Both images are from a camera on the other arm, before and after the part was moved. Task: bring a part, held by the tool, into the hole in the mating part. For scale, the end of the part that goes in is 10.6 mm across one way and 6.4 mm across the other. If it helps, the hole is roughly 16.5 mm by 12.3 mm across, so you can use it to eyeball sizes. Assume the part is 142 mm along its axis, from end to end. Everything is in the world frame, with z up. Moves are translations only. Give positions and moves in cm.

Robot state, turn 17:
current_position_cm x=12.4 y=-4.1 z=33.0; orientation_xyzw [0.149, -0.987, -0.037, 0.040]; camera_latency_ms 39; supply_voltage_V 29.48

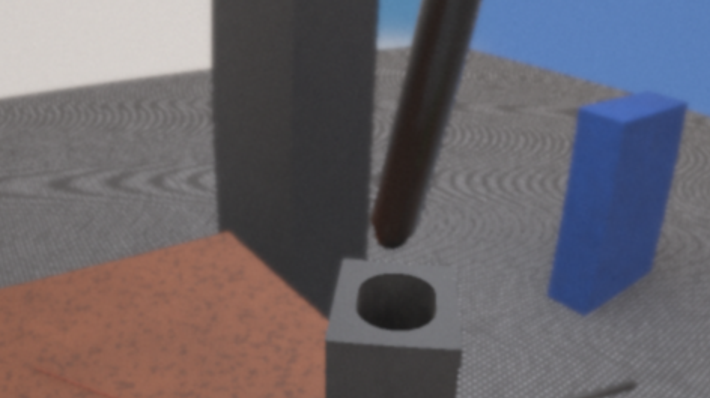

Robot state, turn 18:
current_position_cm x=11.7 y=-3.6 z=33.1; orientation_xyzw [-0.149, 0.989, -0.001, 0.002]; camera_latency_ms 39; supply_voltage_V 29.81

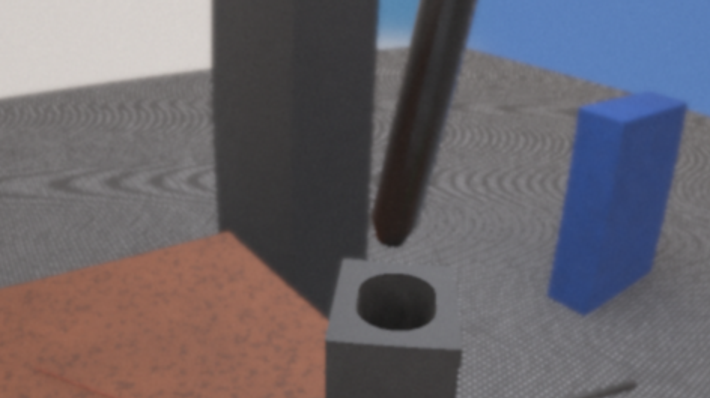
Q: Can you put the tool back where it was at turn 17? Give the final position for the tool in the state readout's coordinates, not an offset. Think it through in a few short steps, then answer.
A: Now at x=11.7 y=-3.6 z=33.1
Move by x=0.7 y=-0.5 z=-0.1
x: 11.7 + 0.7 = 12.4
y: -3.6 - 0.5 = -4.1
z: 33.1 - 0.1 = 33.0
Answer: x=12.4 y=-4.1 z=33.0

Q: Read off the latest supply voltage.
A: 29.81 V
